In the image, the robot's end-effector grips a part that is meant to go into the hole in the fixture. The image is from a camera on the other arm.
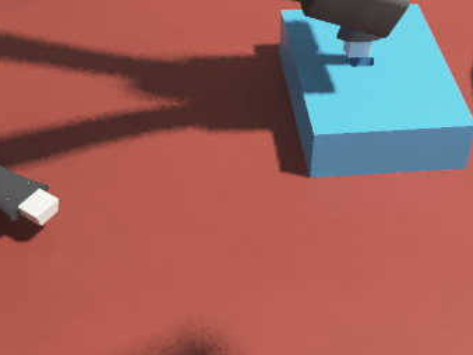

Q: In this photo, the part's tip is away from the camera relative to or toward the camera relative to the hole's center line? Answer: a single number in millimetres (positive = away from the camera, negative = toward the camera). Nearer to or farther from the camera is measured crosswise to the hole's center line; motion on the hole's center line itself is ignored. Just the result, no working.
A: -0.4

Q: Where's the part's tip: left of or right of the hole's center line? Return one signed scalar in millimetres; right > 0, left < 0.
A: -1.1

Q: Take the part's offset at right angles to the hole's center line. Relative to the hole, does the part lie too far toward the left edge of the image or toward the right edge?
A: It lies too far toward the left edge.

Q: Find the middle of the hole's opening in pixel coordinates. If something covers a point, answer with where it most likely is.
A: (361,62)

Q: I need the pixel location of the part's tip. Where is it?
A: (357,52)

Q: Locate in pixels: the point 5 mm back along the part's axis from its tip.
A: (360,35)

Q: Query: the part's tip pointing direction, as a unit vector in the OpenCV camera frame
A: [-0.02, 0.72, 0.69]

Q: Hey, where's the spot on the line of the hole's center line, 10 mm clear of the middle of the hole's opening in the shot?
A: (365,25)

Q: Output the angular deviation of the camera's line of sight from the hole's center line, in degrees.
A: 54°

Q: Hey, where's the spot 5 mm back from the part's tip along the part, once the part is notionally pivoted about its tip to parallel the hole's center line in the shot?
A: (359,34)

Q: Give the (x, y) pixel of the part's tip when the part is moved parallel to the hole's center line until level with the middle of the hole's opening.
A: (356,62)
